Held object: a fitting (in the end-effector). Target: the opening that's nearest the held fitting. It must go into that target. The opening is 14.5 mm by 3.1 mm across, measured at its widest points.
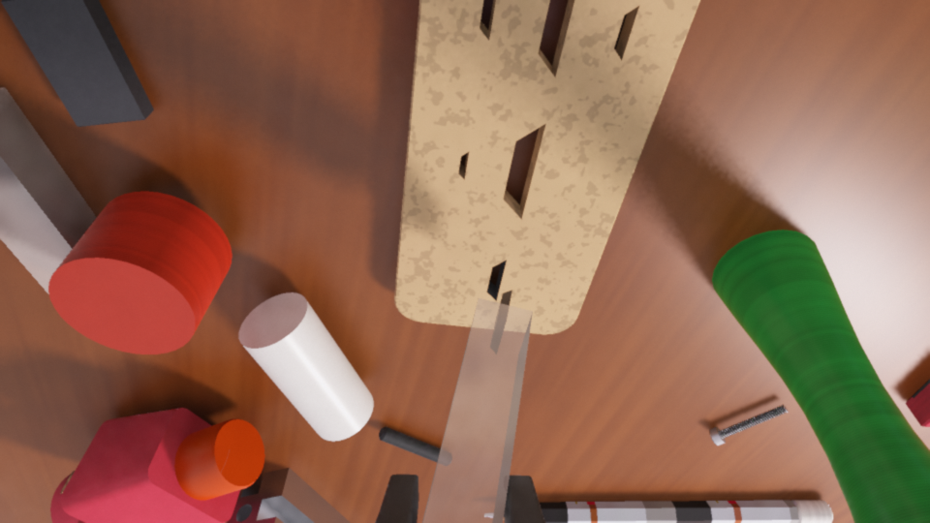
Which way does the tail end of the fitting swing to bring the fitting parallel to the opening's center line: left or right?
right
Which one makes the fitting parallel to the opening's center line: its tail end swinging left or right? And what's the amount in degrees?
right, 11°
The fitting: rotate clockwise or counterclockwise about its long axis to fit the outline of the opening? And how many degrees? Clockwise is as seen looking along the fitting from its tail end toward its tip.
0°
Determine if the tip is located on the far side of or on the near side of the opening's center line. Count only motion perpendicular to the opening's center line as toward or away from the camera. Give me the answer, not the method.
near side
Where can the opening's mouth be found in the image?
[495, 280]
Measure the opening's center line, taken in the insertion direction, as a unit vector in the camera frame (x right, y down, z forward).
[0.00, -0.65, 0.76]
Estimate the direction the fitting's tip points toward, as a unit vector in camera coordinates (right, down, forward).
[0.18, -0.64, 0.75]
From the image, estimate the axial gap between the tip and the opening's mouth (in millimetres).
15 mm
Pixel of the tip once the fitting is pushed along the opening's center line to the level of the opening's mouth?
[500, 264]
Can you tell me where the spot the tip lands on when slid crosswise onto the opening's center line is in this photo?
[497, 322]
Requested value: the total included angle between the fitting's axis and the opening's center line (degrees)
11°
